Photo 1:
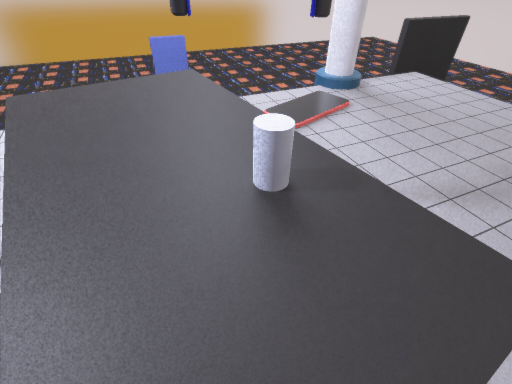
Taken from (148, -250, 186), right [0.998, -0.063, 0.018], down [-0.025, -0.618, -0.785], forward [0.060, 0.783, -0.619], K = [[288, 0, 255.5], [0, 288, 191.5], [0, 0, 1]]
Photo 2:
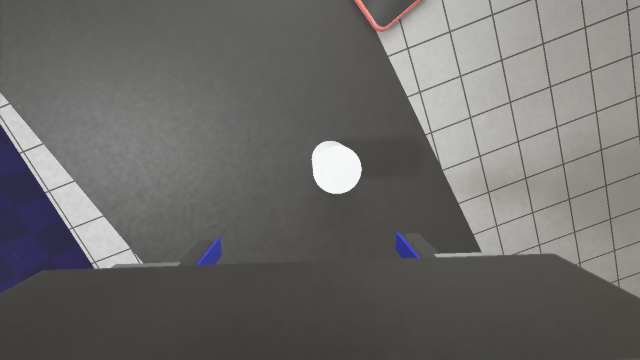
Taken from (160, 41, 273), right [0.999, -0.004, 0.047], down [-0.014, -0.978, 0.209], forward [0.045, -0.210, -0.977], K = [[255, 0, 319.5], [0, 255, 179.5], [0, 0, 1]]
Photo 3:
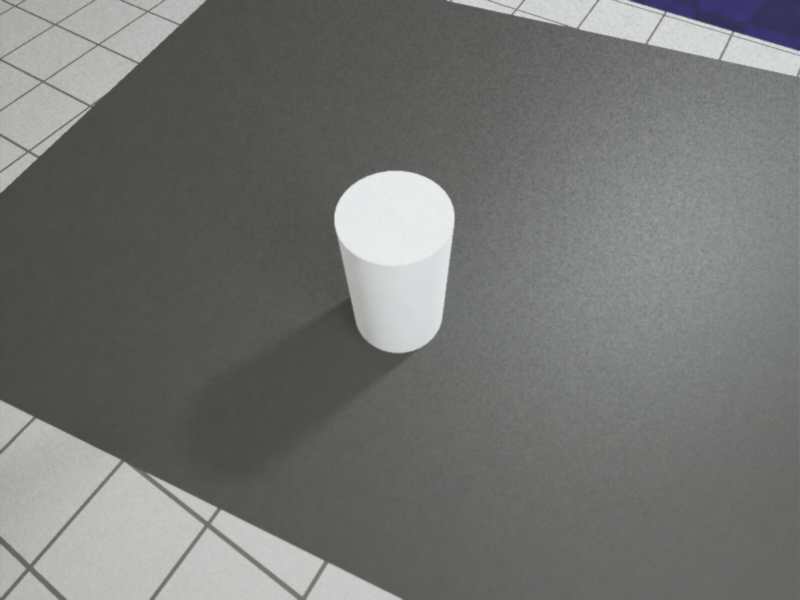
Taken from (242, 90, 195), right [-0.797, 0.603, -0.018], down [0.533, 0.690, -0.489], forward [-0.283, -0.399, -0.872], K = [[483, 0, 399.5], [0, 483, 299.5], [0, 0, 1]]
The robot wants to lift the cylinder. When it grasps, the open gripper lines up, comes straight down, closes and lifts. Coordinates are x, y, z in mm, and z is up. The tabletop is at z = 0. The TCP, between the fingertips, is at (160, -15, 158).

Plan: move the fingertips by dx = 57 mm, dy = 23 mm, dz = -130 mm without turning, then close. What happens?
A finger hits the cylinder on the way in.

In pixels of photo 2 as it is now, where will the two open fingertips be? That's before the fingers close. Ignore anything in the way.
(323, 160) and (409, 159)

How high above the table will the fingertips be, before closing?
28 mm

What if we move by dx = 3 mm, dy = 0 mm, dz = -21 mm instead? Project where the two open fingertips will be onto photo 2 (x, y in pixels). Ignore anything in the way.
(239, 228) and (389, 224)

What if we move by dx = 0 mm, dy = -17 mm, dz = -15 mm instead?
(232, 262) and (385, 257)
